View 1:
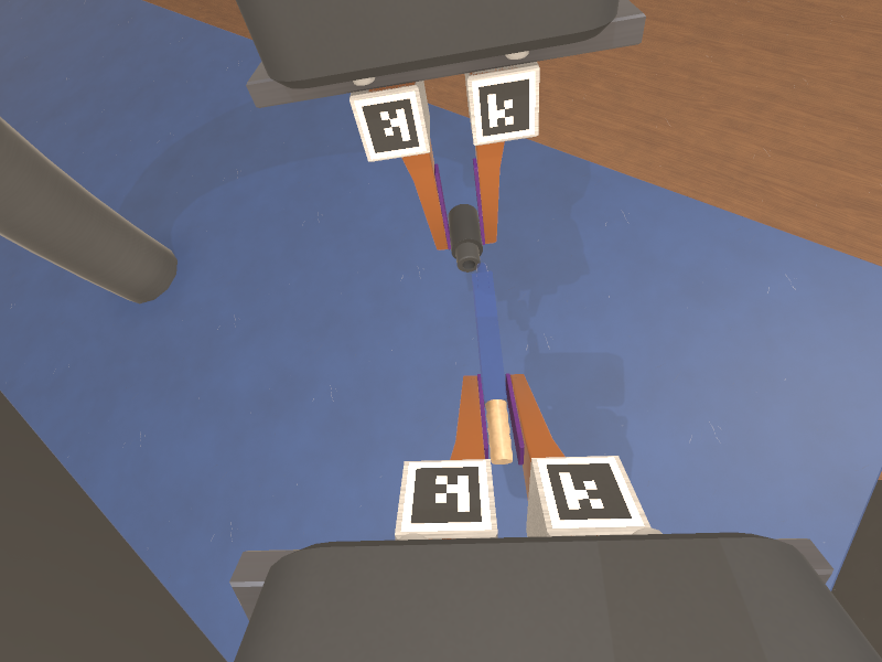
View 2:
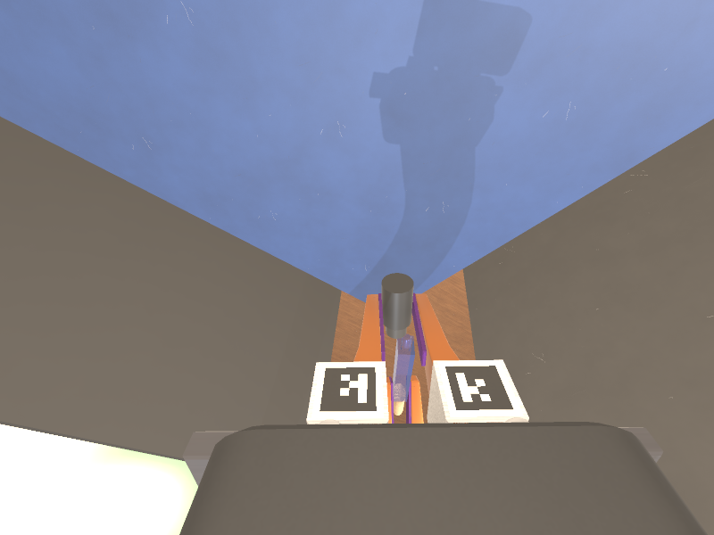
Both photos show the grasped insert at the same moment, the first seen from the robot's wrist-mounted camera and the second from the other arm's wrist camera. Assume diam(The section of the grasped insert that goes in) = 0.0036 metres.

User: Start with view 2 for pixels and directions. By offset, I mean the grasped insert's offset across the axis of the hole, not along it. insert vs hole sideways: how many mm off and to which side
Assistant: 4.2 mm, right

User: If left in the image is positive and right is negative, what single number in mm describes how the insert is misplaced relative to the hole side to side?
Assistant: -4.2 mm

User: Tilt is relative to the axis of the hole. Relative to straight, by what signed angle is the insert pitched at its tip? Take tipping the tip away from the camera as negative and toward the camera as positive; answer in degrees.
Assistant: +7.2°

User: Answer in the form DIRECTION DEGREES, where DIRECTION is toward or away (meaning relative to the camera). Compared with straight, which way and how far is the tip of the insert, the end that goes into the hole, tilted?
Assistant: toward 7.2

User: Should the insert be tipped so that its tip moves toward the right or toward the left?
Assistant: Its tip should move toward the left.
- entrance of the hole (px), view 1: (468, 265)
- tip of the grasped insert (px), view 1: (481, 265)
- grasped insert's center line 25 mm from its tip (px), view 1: (488, 334)
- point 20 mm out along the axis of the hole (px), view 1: (474, 313)
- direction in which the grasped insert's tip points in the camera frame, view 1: [-0.06, -0.90, 0.44]
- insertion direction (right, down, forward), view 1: [-0.07, -0.83, 0.55]
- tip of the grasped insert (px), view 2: (407, 336)
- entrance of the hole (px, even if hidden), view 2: (396, 331)
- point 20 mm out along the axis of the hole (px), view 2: (395, 364)
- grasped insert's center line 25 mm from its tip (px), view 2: (402, 369)
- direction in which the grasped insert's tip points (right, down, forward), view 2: [-0.01, -0.71, -0.70]
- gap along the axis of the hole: 1.8 mm
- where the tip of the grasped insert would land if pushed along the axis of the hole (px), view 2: (407, 333)
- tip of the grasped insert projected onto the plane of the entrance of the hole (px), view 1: (480, 261)
